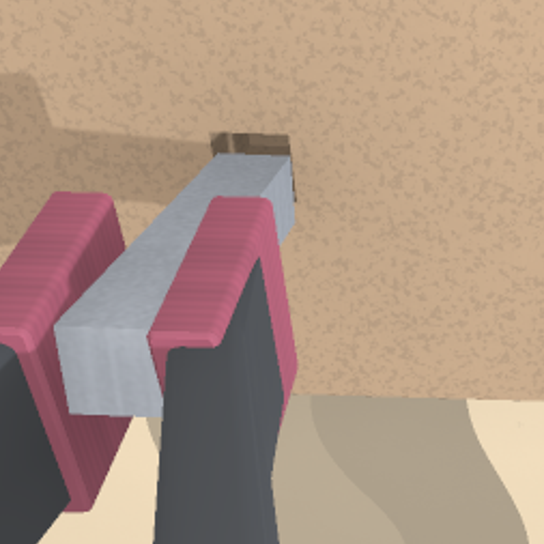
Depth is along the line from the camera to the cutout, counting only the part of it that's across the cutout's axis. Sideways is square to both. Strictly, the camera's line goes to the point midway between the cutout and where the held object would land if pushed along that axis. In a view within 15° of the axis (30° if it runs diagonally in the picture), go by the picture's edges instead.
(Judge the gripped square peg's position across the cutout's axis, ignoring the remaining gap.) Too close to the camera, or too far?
Too far.
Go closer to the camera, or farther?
Closer.
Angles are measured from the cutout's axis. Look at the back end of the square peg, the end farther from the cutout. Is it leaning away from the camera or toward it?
Toward it
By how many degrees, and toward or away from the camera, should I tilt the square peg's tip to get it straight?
7 degrees, toward the camera.
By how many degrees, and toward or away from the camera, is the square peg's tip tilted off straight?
7 degrees, away from the camera.
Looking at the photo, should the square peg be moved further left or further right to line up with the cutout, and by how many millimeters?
Further left, 1.7 mm
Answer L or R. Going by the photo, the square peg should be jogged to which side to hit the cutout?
L
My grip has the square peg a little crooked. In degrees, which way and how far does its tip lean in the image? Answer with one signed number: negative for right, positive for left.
-5°
